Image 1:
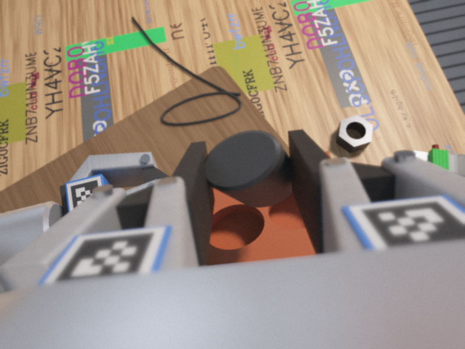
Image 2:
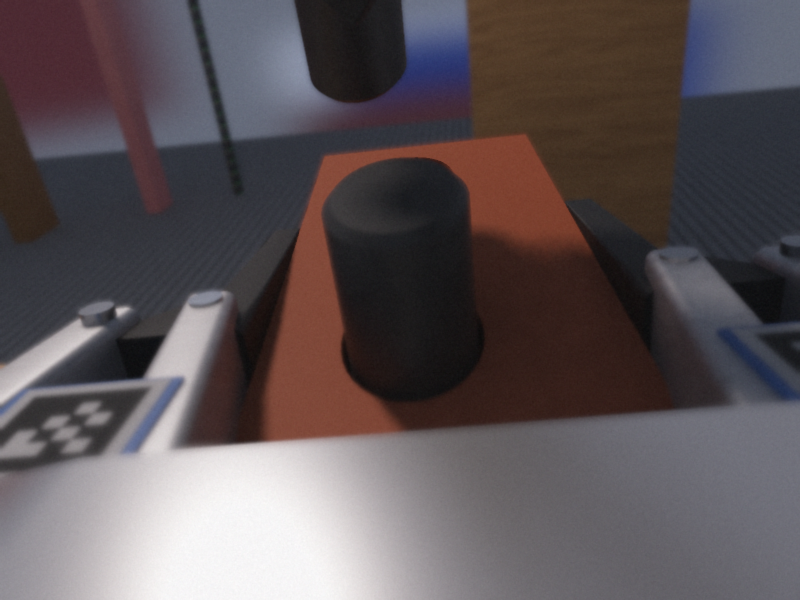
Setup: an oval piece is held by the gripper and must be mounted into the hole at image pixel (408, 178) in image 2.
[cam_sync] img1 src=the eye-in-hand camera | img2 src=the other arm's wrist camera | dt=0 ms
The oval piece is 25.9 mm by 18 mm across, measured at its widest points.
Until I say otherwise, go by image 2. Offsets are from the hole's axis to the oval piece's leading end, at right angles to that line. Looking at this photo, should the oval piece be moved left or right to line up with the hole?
It should be moved right.
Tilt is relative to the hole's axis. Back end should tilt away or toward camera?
away
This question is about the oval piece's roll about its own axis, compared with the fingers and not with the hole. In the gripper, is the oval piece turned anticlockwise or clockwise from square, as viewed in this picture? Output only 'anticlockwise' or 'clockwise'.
anticlockwise
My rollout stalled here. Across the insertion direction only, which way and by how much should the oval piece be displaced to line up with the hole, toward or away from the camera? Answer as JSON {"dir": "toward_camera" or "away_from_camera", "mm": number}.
{"dir": "away_from_camera", "mm": 11.3}
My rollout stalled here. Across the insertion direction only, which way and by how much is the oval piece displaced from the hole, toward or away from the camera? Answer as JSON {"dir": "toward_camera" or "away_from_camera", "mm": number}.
{"dir": "toward_camera", "mm": 11.3}
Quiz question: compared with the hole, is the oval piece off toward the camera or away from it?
Toward it
